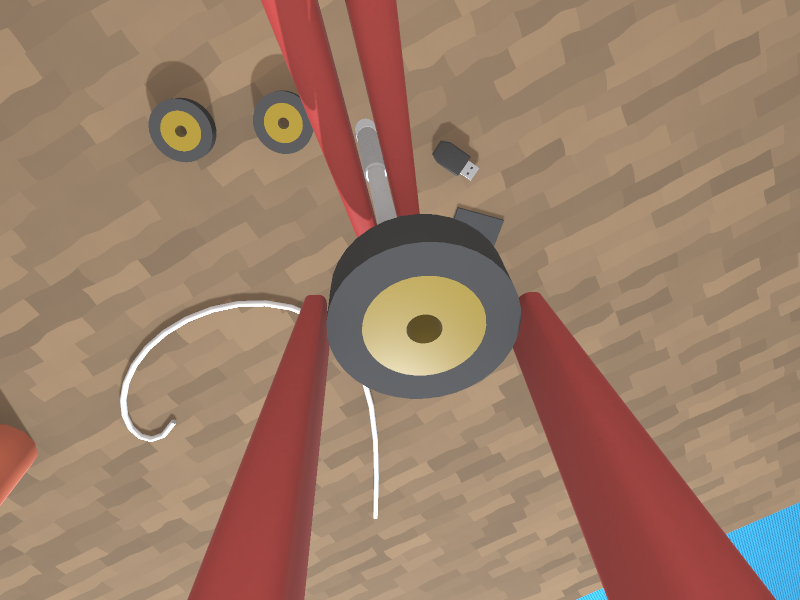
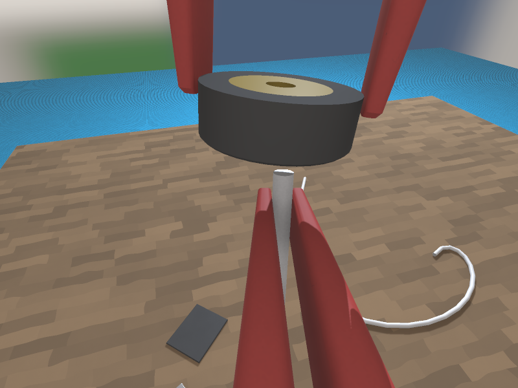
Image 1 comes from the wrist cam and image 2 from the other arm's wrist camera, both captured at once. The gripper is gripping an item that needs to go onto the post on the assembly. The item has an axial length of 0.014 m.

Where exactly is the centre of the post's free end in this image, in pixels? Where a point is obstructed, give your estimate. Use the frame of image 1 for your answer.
(400, 277)

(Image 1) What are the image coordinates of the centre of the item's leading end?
(418, 293)

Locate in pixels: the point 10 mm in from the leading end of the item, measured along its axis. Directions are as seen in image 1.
(422, 317)

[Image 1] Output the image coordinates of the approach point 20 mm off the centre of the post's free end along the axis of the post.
(412, 327)

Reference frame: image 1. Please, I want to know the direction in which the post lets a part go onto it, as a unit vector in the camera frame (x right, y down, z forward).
[-0.14, -0.63, 0.76]

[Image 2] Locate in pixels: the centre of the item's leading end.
(274, 136)

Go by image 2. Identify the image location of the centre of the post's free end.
(283, 172)

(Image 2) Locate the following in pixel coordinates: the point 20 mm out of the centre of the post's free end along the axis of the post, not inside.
(287, 106)

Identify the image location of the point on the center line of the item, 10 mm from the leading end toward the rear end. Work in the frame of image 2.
(278, 101)

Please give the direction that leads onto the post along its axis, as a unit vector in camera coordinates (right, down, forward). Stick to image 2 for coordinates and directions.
[-0.02, 0.92, 0.39]

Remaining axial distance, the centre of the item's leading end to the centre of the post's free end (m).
0.012 m

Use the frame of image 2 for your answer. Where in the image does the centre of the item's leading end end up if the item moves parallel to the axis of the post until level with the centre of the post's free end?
(273, 175)

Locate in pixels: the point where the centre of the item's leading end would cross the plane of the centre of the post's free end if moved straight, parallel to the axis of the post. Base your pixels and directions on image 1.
(411, 266)

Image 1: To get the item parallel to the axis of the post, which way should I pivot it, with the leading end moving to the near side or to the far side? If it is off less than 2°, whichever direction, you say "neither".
Near side

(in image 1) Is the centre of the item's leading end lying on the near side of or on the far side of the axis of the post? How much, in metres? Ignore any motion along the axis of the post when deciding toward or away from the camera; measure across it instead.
0.003 m to the near side

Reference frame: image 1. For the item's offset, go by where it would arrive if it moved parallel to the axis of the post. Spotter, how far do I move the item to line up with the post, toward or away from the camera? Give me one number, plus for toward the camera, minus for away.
-3 mm

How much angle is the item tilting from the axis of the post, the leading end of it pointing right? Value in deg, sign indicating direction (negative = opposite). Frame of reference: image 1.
3

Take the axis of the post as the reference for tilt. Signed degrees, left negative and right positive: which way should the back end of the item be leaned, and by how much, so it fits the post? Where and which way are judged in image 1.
+3°

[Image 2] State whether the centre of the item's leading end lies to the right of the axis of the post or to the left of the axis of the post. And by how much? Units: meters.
0.003 m left

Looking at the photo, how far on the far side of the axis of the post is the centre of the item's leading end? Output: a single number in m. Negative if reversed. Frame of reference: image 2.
-0.003

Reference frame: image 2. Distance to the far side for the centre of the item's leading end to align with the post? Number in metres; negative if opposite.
0.003
